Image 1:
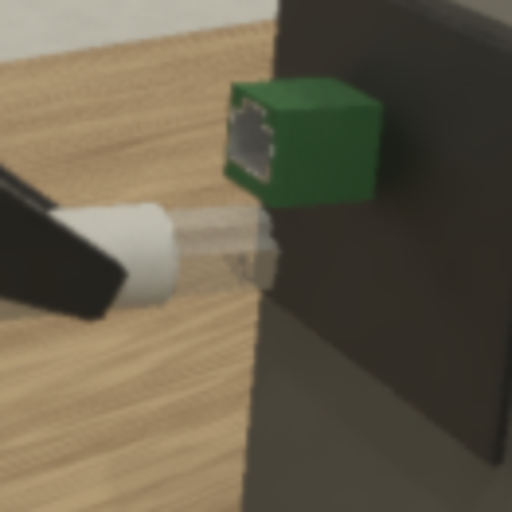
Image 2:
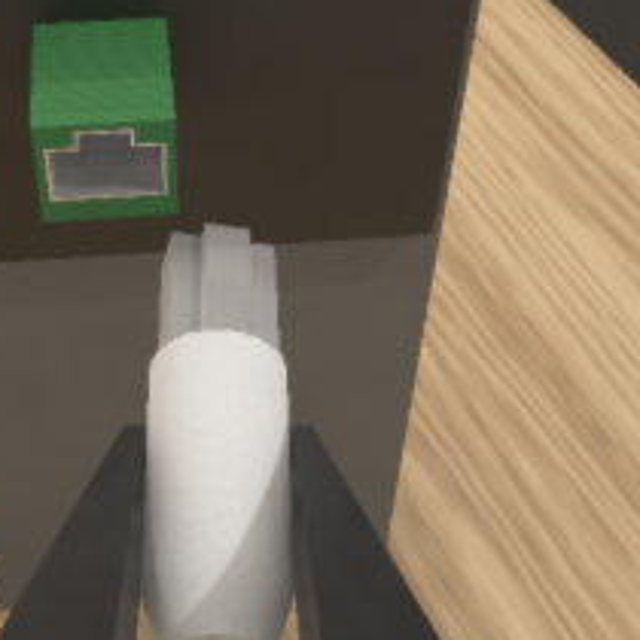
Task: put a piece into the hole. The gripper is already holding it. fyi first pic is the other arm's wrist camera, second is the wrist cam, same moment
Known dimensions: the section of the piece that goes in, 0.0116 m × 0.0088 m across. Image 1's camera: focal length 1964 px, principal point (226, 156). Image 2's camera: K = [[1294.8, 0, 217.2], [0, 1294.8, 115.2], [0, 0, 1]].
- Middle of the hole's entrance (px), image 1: (250, 144)
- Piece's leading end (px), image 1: (261, 246)
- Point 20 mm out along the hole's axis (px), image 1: (123, 152)
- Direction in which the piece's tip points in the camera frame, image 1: [0.93, -0.06, 0.37]
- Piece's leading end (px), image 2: (217, 256)
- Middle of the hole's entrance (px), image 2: (107, 172)
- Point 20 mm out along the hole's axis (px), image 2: (111, 318)
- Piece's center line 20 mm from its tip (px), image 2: (217, 408)
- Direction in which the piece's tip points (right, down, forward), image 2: [0.00, -0.69, 0.72]
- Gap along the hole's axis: 3.2 mm
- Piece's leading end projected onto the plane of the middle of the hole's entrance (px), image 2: (215, 235)
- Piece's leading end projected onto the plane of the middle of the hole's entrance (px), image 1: (281, 244)

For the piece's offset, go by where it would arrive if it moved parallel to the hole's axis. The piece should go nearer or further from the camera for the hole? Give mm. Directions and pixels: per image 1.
Further, 7.1 mm.

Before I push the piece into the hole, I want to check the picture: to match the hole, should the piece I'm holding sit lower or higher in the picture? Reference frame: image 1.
higher

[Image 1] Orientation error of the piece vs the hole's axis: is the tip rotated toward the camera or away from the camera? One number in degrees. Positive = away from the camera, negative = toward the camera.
-5

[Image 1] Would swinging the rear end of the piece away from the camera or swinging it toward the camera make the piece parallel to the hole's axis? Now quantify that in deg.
Toward, 5°

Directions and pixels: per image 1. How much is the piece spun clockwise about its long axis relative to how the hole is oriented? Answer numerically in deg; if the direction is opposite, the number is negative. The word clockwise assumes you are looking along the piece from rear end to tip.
12

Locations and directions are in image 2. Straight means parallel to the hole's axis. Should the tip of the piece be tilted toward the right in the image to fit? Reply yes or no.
no
